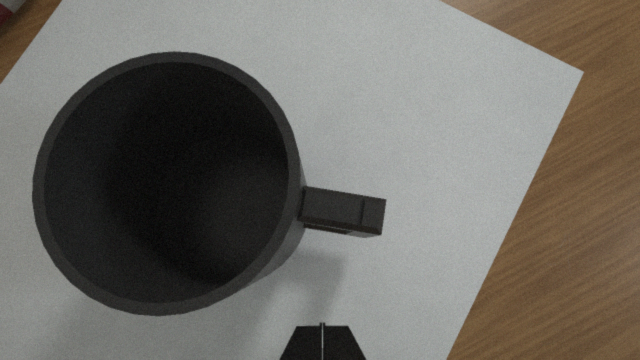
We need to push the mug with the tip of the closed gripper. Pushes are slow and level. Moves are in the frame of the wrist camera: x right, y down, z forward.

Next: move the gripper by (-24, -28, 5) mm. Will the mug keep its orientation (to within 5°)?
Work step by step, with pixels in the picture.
The push goes from (322, 339) to (243, 241).
In the picture, it goes mostly up.
The center of mass is at (226, 198). Projected to the push's height, it's at (195, 183).
The push's line passes through the center of mass.
Pushing up, through the center of mass, slides it with almost no turn.
Answer: Yes.

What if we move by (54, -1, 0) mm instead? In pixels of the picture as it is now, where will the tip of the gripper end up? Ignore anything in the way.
(506, 335)

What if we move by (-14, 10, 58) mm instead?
(291, 307)
